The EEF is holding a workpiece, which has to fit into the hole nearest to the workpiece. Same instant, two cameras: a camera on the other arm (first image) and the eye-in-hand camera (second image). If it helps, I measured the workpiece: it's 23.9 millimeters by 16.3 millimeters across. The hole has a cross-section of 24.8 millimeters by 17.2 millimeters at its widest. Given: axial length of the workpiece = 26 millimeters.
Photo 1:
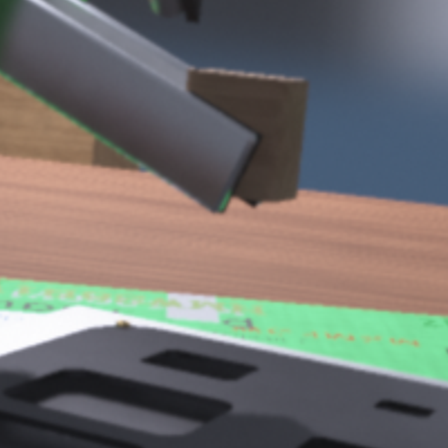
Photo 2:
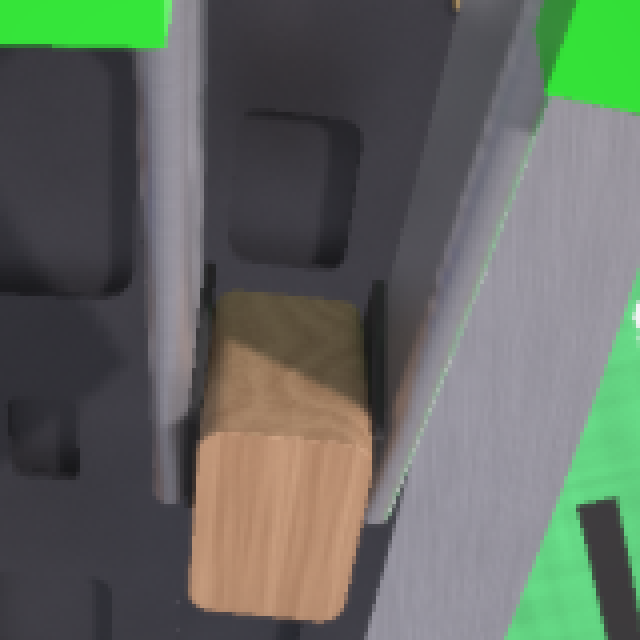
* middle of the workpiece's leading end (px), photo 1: (237, 193)
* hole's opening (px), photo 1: (200, 364)
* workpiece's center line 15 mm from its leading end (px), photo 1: (243, 125)
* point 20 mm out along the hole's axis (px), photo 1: (207, 280)
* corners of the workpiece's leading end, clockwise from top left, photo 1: (172, 188), (205, 183), (300, 198), (272, 203)
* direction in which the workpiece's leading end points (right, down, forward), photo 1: [-0.10, 0.97, 0.21]
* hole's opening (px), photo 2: (293, 192)
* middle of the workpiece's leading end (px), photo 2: (280, 383)
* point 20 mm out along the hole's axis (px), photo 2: (293, 257)
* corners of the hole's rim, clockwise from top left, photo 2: (238, 107), (365, 121), (343, 273), (226, 260)
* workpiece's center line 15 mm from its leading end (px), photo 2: (278, 463)
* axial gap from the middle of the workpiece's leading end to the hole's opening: 40.8 mm
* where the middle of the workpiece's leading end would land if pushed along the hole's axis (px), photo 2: (283, 226)
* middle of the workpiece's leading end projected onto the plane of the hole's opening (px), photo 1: (220, 369)
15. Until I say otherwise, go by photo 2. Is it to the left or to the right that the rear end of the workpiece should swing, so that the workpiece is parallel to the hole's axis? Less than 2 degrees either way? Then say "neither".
neither
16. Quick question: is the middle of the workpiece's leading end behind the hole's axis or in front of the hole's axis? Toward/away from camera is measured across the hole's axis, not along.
behind
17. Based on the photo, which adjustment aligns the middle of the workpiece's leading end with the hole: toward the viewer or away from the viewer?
toward
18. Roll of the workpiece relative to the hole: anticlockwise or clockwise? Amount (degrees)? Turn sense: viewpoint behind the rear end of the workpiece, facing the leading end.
1 degree anticlockwise
